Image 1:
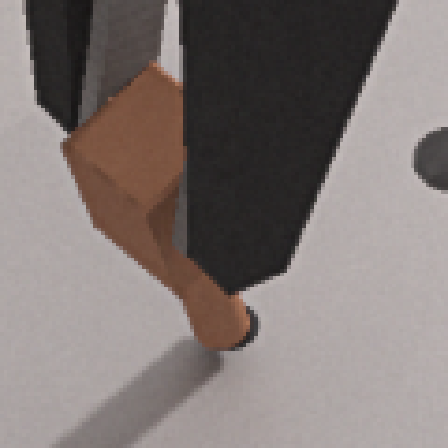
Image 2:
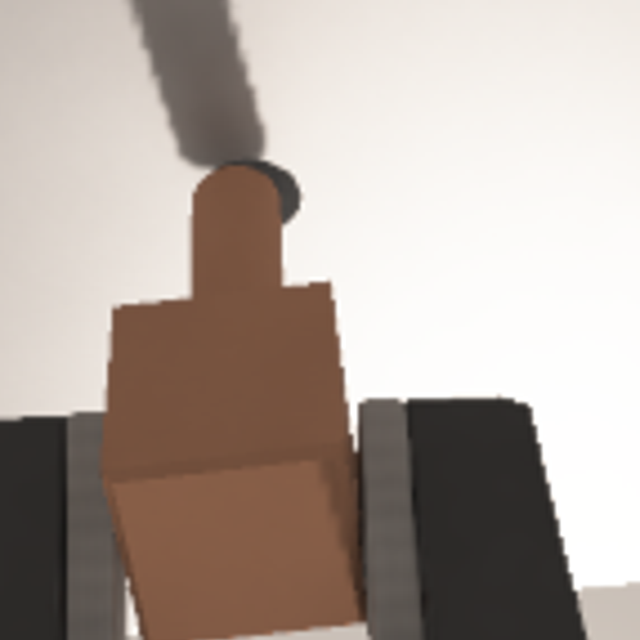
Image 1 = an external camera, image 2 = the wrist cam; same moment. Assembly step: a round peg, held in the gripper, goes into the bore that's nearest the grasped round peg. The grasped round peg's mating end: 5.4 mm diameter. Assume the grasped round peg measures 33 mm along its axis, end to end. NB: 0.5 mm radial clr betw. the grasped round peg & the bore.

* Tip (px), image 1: (221, 325)
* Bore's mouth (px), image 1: (225, 325)
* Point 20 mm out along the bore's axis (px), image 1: (221, 187)
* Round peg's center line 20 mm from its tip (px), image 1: (178, 213)
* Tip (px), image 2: (236, 205)
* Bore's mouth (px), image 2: (250, 198)
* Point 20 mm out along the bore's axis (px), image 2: (261, 444)
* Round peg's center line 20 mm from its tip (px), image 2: (238, 395)
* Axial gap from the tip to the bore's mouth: 1.7 mm
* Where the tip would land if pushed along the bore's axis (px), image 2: (235, 185)
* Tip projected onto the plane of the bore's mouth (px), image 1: (221, 336)
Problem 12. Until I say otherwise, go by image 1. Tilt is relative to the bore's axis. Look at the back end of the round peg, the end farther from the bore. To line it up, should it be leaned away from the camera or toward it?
Away
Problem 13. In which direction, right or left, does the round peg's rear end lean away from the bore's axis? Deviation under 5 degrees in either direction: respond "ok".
Left
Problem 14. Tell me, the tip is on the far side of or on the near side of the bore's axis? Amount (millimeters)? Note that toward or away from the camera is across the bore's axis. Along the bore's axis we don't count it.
1.3 mm to the near side
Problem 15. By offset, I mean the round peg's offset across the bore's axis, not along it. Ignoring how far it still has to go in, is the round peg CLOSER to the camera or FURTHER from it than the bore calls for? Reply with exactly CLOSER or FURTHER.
CLOSER
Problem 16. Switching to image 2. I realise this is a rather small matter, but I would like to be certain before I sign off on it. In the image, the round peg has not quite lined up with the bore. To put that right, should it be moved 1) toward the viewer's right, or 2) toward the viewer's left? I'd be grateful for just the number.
1
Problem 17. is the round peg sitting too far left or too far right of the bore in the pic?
too far left
